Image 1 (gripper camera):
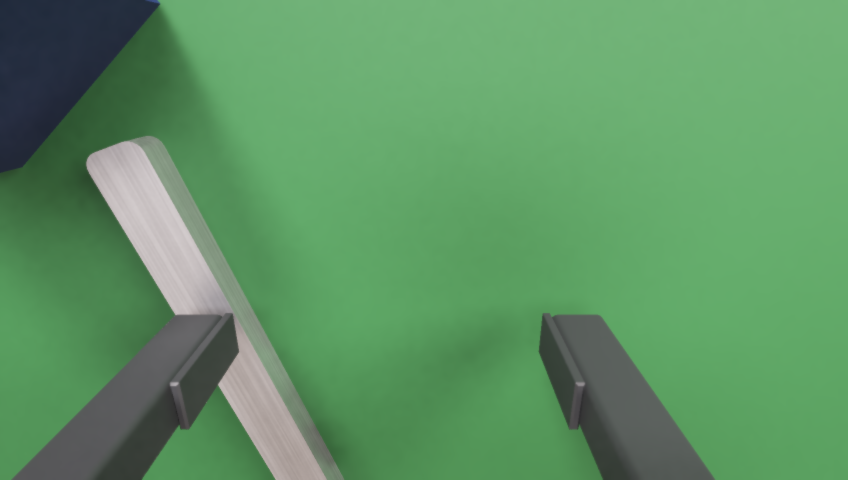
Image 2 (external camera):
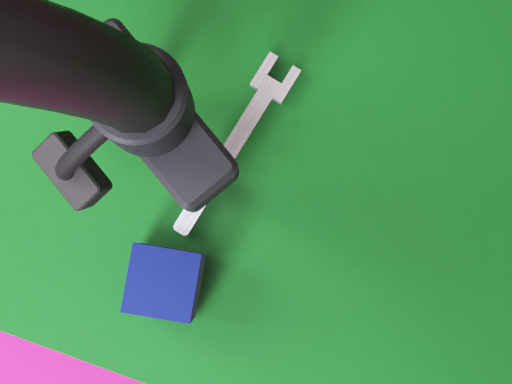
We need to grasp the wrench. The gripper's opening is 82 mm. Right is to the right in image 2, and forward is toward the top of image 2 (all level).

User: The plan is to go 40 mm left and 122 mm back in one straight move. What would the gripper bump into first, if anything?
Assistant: The plastic cube
